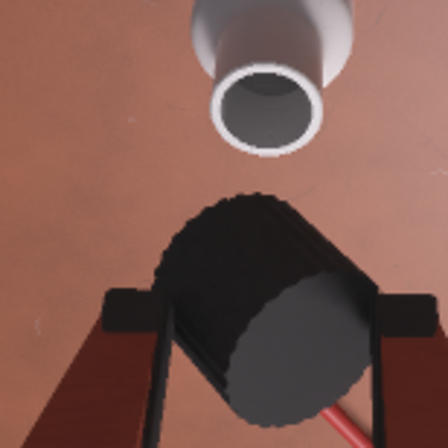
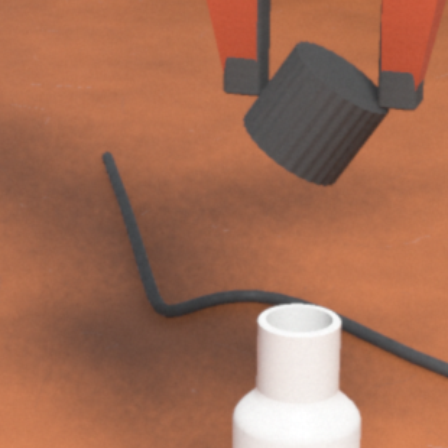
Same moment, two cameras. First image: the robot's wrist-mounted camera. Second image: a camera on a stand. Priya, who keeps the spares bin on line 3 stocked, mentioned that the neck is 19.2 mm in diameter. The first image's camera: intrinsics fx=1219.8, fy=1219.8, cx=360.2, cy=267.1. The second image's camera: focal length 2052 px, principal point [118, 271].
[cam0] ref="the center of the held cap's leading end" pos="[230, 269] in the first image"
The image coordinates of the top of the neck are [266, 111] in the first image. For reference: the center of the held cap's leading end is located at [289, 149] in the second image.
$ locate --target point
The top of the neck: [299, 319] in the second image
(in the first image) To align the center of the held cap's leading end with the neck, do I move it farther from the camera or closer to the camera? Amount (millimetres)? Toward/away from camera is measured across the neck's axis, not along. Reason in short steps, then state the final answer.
The first image: leading end at [230, 269], neck at [266, 111]
The second image: leading end at [289, 149], neck at [299, 319]
Let g be the gap along the axis, d the offset away from the first image's camera, and s the offset to the right in the first image
s ≈ -3.5 mm
In the first image it looks 23.0 mm out along the axis: 0.57 g + 0.82 d + 0.01 s = 23.0
In the second image it looks 38.3 mm out along the axis: 0.92 g - 0.36 d - 0.13 s = 38.3
Solving: g = 41.0 mm, d = -0.4 mm
=> Farther, 0.4 mm

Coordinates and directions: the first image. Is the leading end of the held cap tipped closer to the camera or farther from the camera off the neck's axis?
Farther

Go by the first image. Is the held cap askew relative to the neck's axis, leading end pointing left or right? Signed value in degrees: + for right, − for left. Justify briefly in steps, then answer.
Leading end at [230, 269]
20 mm back along its center line: [305, 347]
If it were straight, that would be at [221, 371]
The difference has a component of 81.6 px right
At about 7.54 px/mm, that's 81.6 / 7.54 = 10.8 mm
Its rear end leans asin(10.8 / 20) = 33° that way, so its leading end points left
=> -33

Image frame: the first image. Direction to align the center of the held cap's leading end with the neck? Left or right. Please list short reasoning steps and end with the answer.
Leading end at [230, 269], neck at [266, 111]
Gap along the axis ≈ 40.8 mm
Pushed straight on, it lands at [245, 107]
Its miss has a component of 20.9 px left
Scale that way ≈ 5.93 px/mm
Offset = 20.9 / 5.93 = 3.5 mm
=> Right
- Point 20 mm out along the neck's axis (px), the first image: [261, 184]
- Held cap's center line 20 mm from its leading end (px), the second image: [340, 80]
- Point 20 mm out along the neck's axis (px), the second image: [301, 238]
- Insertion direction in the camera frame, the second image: [0.01, 0.93, 0.36]
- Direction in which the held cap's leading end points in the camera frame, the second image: [-0.53, 0.74, 0.42]
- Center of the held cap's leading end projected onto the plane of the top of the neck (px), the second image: [285, 316]
